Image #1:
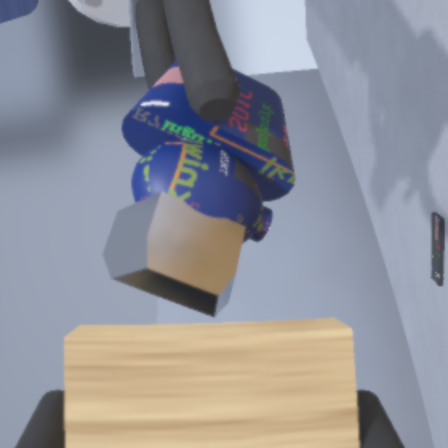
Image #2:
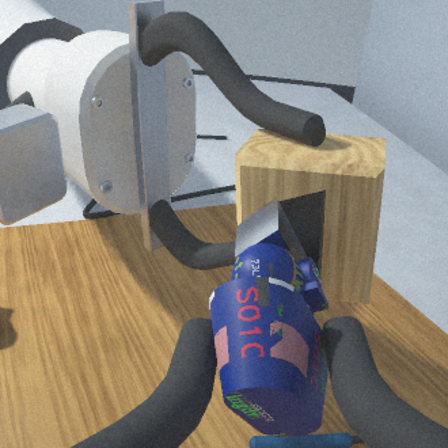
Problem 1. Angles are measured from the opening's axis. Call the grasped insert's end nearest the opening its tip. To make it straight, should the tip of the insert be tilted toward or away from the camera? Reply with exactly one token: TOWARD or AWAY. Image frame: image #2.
AWAY
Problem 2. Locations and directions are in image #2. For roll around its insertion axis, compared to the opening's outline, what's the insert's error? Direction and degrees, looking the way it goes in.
Counterclockwise 20°
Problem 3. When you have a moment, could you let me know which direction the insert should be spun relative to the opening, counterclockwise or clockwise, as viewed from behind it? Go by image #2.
Clockwise
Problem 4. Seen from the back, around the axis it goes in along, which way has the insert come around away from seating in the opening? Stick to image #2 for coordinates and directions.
Counterclockwise
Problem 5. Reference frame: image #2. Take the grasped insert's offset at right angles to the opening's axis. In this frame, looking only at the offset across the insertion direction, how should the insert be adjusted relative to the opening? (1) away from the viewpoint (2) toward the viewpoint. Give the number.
1
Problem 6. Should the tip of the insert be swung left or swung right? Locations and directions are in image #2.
It should be swung right.
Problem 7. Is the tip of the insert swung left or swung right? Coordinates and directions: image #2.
It's swung left.
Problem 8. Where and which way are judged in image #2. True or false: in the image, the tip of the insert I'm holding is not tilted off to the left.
False
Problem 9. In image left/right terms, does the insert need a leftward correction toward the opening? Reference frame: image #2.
No
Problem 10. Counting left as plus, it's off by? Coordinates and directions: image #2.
5.7 mm
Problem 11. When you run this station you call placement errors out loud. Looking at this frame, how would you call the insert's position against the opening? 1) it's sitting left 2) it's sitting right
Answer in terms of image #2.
1
